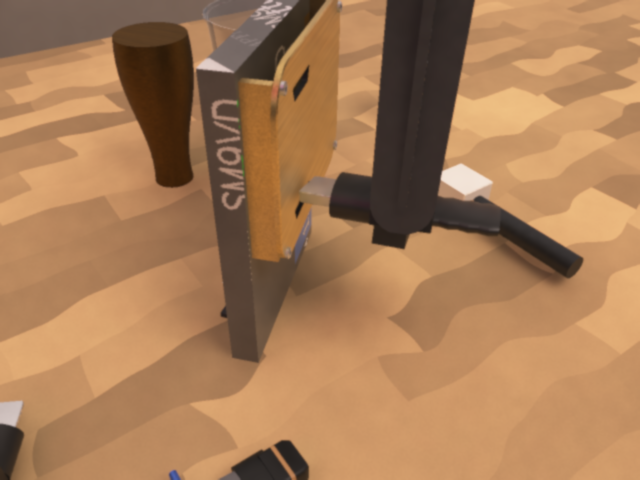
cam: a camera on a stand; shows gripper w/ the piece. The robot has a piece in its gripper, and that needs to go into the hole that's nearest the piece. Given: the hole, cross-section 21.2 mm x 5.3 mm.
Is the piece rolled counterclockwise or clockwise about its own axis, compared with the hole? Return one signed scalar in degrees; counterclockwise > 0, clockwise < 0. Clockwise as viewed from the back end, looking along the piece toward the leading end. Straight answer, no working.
-16
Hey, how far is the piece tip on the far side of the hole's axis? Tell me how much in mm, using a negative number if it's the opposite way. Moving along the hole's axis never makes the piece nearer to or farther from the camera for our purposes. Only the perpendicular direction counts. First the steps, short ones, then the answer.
Leading end at [306, 189], hole at [302, 200]
Gap along the axis ≈ 1.7 mm
Pushed straight in, it lands at [302, 188]
Its miss has a component of 1.9 px to the near side
Scale that way ≈ 0.57 px/mm
Offset = 1.9 / 0.57 = 3.3 mm
Answer: -3.3
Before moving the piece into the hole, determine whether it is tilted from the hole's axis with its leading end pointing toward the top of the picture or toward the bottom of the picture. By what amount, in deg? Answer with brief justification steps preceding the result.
Leading end at [306, 189]
50 mm back along its center line: [444, 212]
If it were straight, that would be at [444, 208]
The difference has a component of 3.7 px toward the bottom of the picture
At about 2.87 px/mm, that's 3.7 / 2.87 = 1.3 mm
Its back end leans asin(1.3 / 50) = 1° that way, so its leading end points toward the top of the picture
Answer: Up, 1°
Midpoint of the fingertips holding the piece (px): [403, 215]
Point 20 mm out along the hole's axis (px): [355, 208]
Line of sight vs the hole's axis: 78°
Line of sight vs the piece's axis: 75°
